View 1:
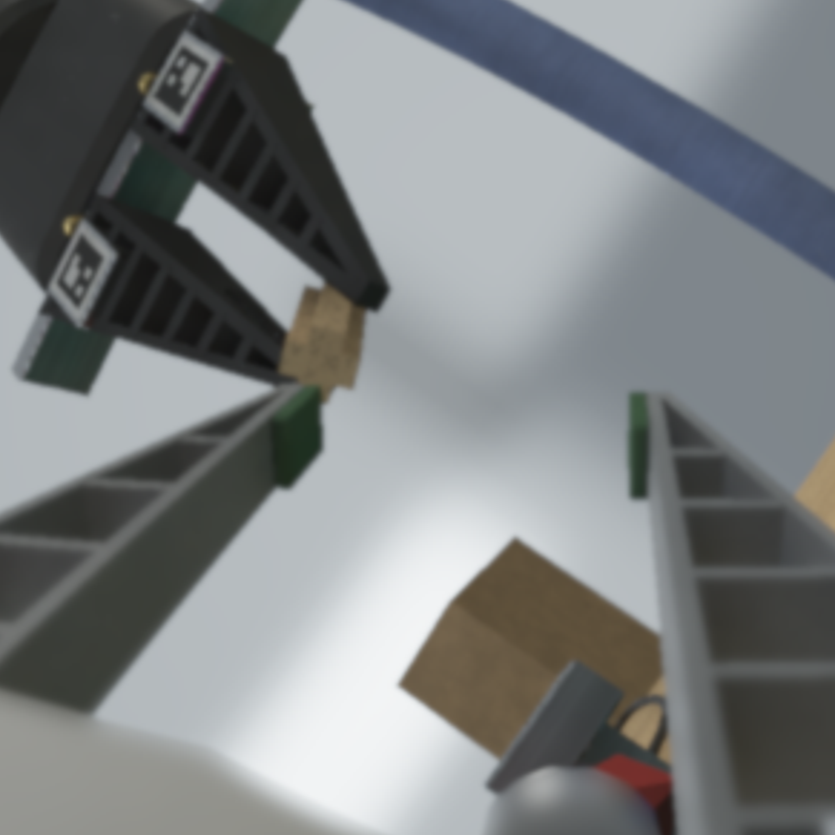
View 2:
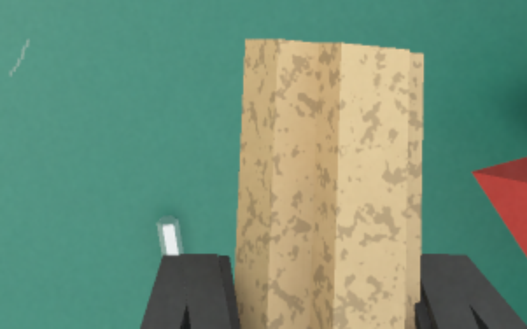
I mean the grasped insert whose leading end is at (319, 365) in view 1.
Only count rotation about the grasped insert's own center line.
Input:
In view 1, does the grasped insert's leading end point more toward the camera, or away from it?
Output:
Toward

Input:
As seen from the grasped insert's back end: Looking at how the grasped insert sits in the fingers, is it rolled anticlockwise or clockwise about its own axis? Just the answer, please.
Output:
Clockwise

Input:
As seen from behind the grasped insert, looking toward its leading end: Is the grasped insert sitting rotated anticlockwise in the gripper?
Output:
No

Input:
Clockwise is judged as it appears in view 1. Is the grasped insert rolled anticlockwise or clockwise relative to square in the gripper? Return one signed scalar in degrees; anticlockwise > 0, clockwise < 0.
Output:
+15

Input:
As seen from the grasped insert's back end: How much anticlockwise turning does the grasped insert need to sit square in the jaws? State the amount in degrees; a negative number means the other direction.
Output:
+15
